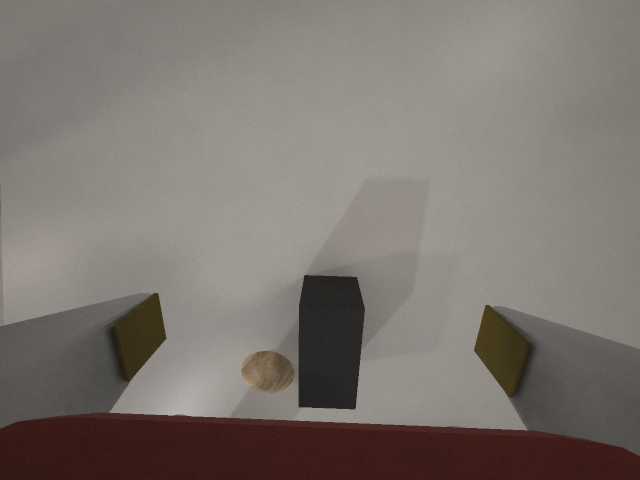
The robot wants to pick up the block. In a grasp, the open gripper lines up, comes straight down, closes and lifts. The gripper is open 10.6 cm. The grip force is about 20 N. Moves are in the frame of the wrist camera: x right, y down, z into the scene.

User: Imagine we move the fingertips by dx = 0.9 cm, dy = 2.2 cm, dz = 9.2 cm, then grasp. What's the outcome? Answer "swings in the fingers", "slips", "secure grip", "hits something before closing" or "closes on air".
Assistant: secure grip

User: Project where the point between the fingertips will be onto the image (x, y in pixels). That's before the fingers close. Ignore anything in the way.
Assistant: (332, 312)

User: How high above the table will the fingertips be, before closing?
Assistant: 4.5 cm

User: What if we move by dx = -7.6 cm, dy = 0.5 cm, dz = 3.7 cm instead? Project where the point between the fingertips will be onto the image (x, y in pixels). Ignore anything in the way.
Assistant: (159, 308)

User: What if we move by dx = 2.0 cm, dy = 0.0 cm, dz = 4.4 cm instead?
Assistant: (358, 294)

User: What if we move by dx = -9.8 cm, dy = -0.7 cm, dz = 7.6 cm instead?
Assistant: (162, 272)
